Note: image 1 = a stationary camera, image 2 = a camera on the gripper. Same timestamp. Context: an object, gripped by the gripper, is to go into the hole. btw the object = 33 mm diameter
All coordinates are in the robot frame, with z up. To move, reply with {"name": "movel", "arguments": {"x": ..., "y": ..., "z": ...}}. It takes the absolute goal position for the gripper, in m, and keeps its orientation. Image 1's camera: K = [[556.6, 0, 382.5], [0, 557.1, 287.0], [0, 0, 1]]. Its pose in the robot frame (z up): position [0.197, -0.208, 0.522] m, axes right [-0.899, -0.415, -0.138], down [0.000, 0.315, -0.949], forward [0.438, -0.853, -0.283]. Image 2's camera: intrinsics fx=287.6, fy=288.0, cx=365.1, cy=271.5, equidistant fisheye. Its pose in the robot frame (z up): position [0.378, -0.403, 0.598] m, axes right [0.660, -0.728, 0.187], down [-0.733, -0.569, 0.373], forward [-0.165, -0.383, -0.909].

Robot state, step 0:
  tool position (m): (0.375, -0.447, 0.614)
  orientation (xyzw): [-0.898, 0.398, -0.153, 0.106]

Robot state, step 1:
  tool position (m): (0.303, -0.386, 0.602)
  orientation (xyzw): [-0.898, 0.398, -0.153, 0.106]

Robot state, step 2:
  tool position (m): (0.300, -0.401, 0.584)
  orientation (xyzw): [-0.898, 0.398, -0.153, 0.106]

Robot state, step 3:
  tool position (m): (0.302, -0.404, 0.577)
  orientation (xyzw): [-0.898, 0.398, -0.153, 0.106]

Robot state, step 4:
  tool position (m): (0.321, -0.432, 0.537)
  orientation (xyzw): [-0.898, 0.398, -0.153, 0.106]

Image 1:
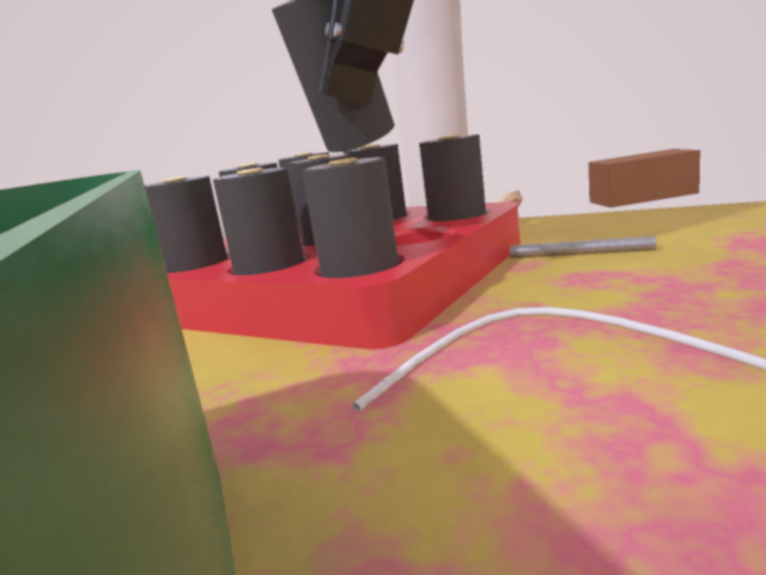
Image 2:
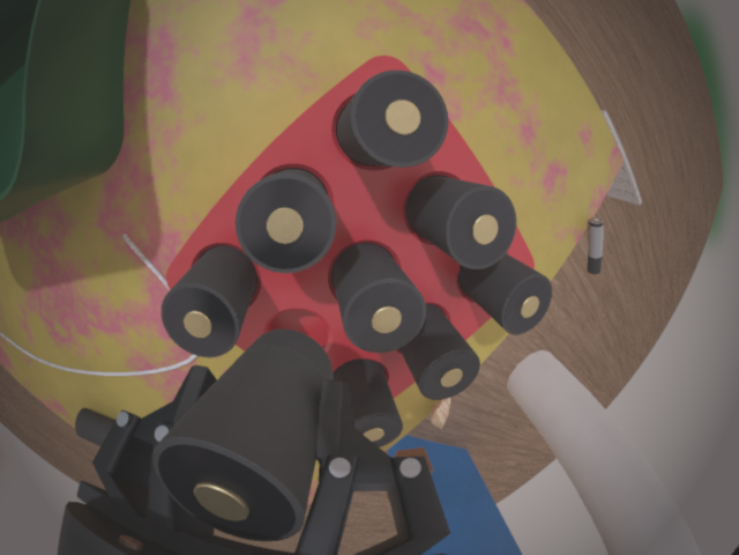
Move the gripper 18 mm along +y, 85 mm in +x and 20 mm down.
{"name": "movel", "arguments": {"x": 0.406, "y": -0.414, "z": 0.517}}
